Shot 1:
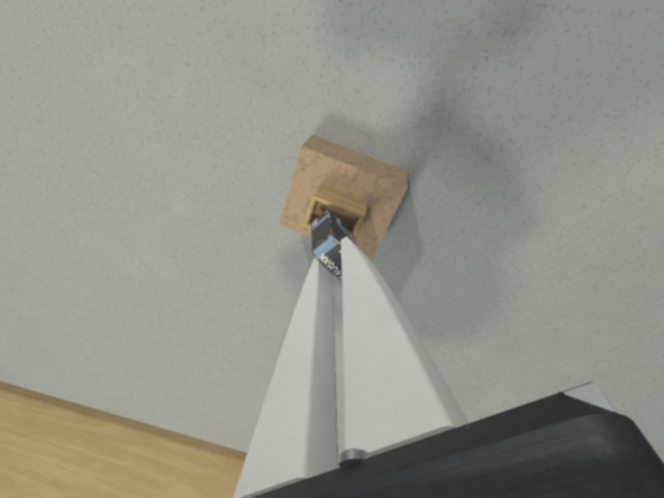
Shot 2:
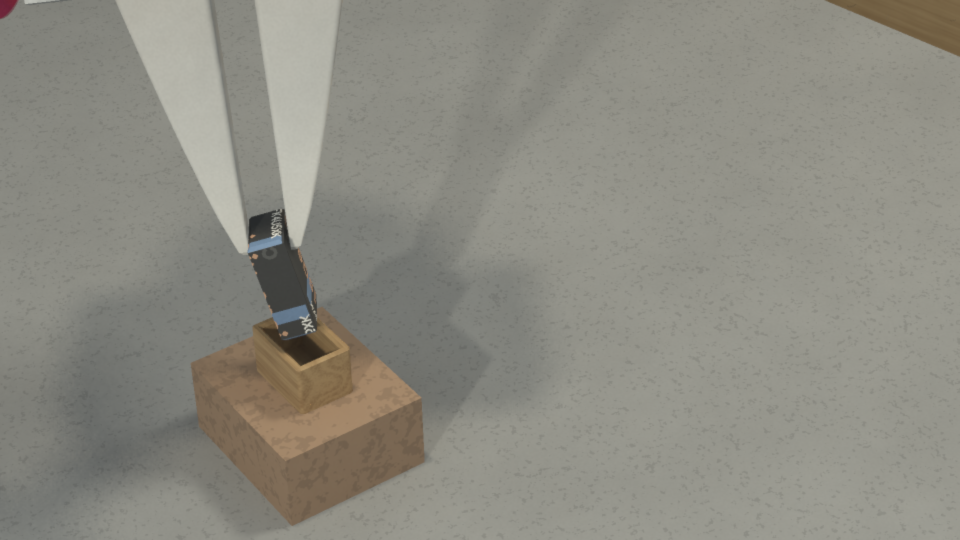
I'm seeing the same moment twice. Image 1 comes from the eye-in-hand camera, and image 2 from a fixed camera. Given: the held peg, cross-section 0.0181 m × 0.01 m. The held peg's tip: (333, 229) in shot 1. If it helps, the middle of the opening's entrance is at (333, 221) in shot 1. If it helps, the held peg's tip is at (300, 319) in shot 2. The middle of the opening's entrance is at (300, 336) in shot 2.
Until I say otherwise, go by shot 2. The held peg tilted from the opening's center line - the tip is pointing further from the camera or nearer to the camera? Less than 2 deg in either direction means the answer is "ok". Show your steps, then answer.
If it were straight, the held peg would be seen about 53° from end-on
It's seen about 59° from end-on
Its back end leans 59 - 53 = 6° further from the camera, so its tip points nearer to the camera
So: nearer
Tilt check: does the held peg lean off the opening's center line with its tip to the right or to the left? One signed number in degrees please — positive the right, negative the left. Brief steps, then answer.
Tip at (300, 319)
30 mm back along its center line: (265, 229)
If it were straight, that would be at (292, 230)
The difference has a component of 26.5 px to the left
At about 3.79 px/mm, that's 26.5 / 3.79 = 7.0 mm
Its back end leans asin(7.0 / 30) = 13° that way, so its tip points to the right
So: 13
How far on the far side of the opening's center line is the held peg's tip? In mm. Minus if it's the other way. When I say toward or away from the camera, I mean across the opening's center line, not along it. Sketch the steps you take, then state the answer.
Shot 2: tip at (300, 319), opening at (300, 336)
Shot 1: tip at (333, 229), opening at (333, 221)
Let g be the gap along the axis, d the offset away from shot 2's camera, and s the offset to the right in shot 2
s ≈ 0.4 mm
In shot 2 it looks 4.5 mm out along the axis: 0.79 g + 0.61 d = 4.5
In shot 1 it looks 1.5 mm across the axis (right is positive): 0.89 d - 0.46 s = 1.5
Solving: g = 4.2 mm, d = 1.9 mm
So: 1.9
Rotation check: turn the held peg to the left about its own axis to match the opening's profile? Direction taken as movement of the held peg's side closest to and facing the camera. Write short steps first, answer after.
Across its tip, its midline runs from (286, 323) to (314, 316)
Matched to the opening, that would run from (288, 327) to (312, 312)
So it's rolled about 30° to the left
So: no
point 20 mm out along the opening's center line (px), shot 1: (324, 243)
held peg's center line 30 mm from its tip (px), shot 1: (338, 261)
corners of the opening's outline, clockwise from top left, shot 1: (315, 201), (359, 218), (349, 240), (307, 224)
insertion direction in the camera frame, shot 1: [0.18, -0.51, 0.84]
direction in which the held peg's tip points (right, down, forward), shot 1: [-0.06, -0.44, 0.90]
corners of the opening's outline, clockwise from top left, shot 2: (261, 326), (300, 309), (339, 346), (300, 364)
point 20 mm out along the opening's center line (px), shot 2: (295, 277)
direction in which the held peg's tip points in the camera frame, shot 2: [0.26, 0.82, 0.51]
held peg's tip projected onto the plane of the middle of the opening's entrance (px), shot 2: (301, 332)
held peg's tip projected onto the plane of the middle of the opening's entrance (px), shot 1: (335, 225)
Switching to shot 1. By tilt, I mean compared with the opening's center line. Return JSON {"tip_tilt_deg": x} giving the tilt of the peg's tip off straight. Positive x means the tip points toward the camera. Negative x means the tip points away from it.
{"tip_tilt_deg": -9}
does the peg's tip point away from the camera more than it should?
yes
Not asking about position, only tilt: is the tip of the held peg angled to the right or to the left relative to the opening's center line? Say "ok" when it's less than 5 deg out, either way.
left
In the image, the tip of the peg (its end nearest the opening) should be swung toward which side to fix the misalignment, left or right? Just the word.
right
